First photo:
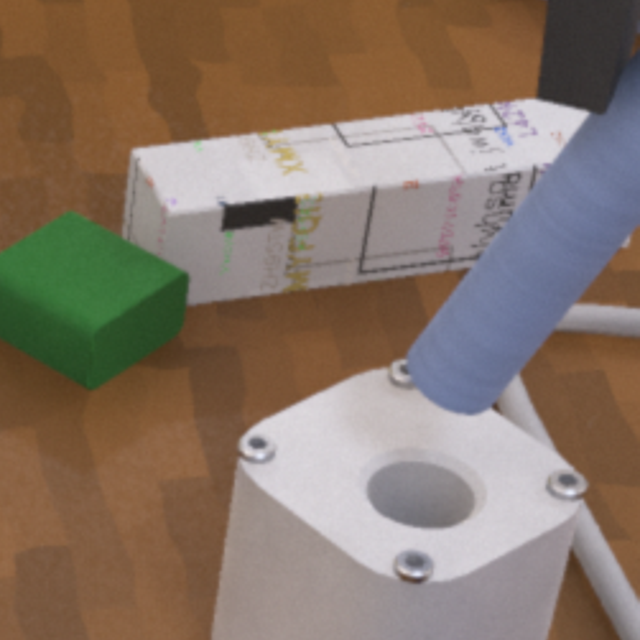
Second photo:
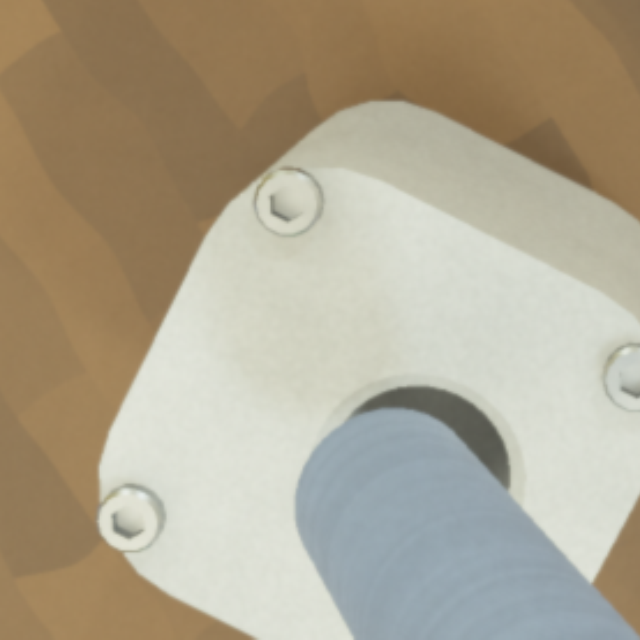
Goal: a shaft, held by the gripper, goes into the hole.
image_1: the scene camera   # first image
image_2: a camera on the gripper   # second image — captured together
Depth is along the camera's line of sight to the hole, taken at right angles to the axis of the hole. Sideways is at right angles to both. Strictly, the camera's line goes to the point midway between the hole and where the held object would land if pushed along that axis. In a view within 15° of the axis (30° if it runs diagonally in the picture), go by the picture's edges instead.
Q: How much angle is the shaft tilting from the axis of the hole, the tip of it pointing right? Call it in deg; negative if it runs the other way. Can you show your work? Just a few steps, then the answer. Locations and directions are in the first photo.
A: Tip at (448, 380)
50 mm back along its center line: (620, 160)
If it were straight, that would be at (504, 113)
The difference has a component of 124.2 px right
At about 7.07 px/mm, that's 124.2 / 7.07 = 17.6 mm
Its tail end leans asin(17.6 / 50) = 21° that way, so its tip points left
=> -21
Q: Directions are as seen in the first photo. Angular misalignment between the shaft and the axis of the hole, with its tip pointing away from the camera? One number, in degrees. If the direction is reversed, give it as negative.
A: 3
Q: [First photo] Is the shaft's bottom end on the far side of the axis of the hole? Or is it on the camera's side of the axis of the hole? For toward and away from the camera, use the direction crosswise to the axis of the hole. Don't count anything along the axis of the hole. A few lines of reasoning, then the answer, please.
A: The first photo: tip at (448, 380), hole at (422, 487)
The second photo: tip at (384, 496), hole at (417, 479)
Let g be the gap along the axis, d the offset away from the first photo's camera, and s the offset to the right in the first photo
s ≈ 0.6 mm
In the first photo it looks 17.5 mm out along the axis: 0.78 g + 0.63 d = 17.5
In the second photo it looks 2.2 mm out along the axis: 0.35 g - 0.8 d - 0.48 s = 2.2
Solving: g = 18.4 mm, d = 5.0 mm
=> Far side
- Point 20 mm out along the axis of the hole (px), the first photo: (442, 390)
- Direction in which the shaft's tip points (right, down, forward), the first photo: [-0.29, 0.59, 0.75]
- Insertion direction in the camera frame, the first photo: [0.02, 0.74, 0.67]
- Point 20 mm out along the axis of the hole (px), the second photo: (387, 560)
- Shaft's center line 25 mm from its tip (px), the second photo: (462, 604)
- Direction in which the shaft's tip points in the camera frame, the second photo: [-0.32, -0.11, 0.94]
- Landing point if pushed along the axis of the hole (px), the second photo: (412, 428)
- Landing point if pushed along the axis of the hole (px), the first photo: (429, 469)
